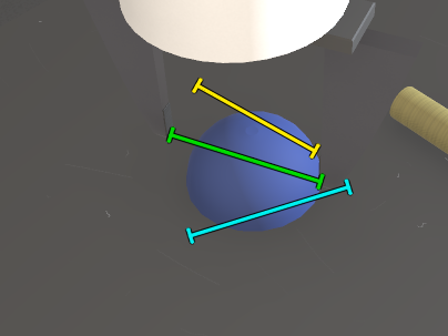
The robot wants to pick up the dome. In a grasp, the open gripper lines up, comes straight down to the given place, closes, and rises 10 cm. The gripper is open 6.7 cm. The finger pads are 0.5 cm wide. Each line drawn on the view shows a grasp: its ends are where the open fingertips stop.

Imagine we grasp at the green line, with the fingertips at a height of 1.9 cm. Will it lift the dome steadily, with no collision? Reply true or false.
false
